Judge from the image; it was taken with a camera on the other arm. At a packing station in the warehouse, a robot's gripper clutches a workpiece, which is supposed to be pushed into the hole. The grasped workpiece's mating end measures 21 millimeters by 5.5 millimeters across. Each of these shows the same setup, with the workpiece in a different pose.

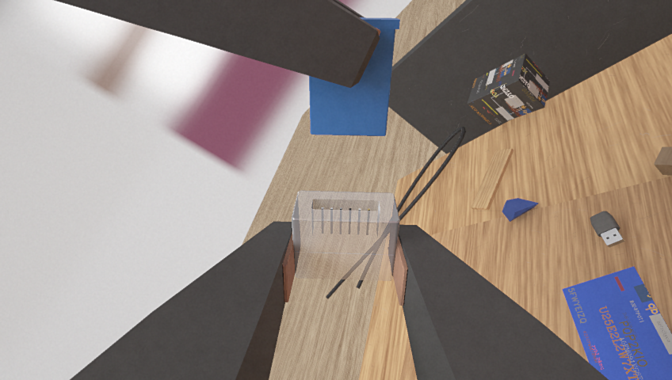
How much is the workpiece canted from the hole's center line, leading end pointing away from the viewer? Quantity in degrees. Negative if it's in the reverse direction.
0
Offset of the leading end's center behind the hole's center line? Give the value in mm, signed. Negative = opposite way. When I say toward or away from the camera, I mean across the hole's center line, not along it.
0.0
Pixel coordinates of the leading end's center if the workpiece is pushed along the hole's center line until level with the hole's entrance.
(345, 204)
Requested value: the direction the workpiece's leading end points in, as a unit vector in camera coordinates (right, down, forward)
[-0.01, 0.86, 0.50]
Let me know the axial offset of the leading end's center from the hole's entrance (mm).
24.5 mm

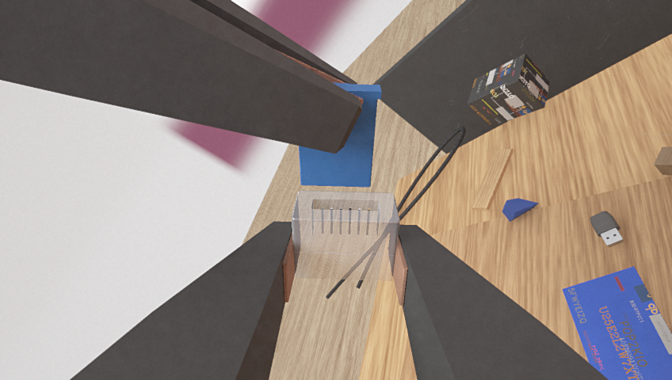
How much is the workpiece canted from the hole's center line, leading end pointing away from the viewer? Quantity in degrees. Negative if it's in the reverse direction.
3
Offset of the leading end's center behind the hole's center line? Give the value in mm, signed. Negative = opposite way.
-0.6
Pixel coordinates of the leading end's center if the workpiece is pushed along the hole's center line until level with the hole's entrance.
(335, 205)
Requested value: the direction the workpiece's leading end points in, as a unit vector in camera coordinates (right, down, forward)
[-0.01, 0.84, 0.55]
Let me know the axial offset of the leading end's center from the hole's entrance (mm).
8.6 mm

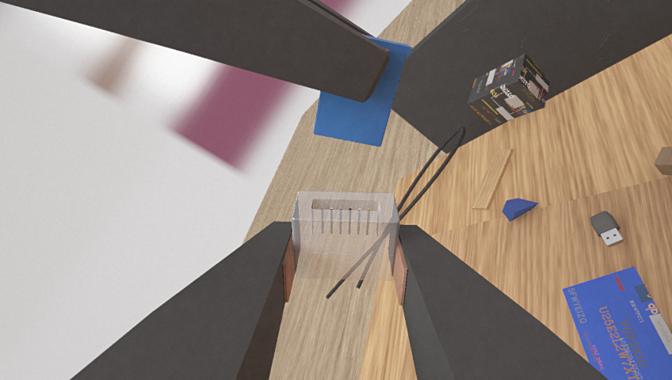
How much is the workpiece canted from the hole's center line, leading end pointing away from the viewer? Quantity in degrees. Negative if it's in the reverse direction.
-1
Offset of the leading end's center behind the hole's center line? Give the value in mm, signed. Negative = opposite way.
7.2
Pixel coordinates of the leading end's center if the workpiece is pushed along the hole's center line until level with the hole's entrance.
(345, 193)
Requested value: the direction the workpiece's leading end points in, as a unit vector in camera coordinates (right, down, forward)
[-0.19, 0.85, 0.49]
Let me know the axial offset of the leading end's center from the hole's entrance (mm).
19.9 mm

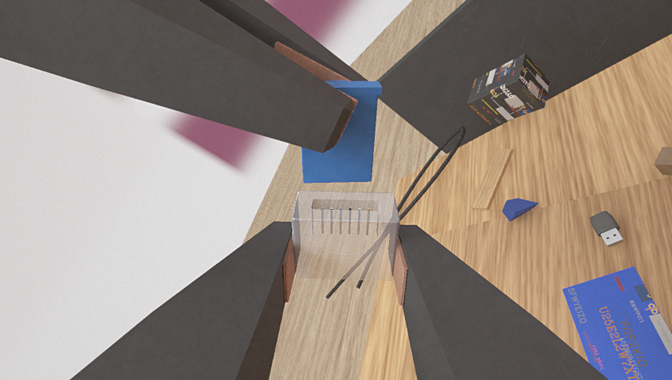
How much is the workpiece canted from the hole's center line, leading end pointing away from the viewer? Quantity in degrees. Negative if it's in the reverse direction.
2
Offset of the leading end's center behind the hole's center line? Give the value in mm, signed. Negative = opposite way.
1.5
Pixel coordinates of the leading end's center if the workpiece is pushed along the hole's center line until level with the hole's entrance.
(336, 202)
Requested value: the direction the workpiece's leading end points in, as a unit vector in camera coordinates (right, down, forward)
[-0.01, 0.84, 0.54]
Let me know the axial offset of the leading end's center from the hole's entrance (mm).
8.7 mm

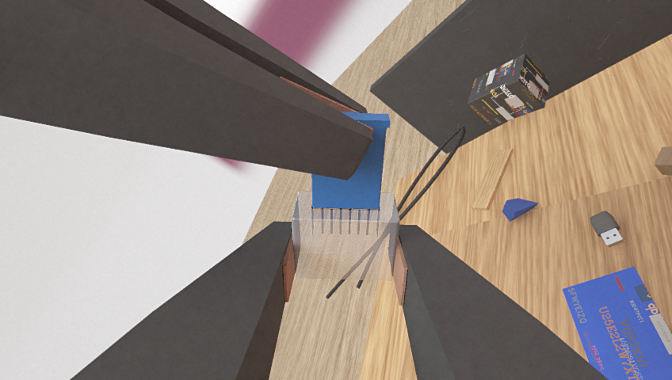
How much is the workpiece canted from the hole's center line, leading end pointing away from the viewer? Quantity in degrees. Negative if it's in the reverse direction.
0
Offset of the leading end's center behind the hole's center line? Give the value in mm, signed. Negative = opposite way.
0.0
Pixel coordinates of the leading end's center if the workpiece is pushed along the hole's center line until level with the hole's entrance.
(345, 204)
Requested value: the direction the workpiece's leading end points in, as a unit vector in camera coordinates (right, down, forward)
[-0.01, 0.86, 0.51]
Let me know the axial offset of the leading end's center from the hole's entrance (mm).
0.1 mm

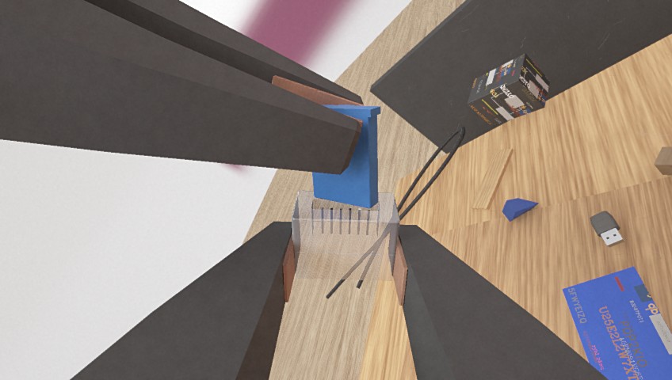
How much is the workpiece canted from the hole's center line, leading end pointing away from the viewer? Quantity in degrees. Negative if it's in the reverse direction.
-9
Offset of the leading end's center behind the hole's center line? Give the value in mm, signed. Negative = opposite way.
-0.1
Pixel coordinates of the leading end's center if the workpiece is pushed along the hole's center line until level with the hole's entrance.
(345, 204)
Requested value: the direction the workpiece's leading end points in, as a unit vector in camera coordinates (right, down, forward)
[0.05, 0.93, 0.36]
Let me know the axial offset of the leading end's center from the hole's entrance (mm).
1.8 mm
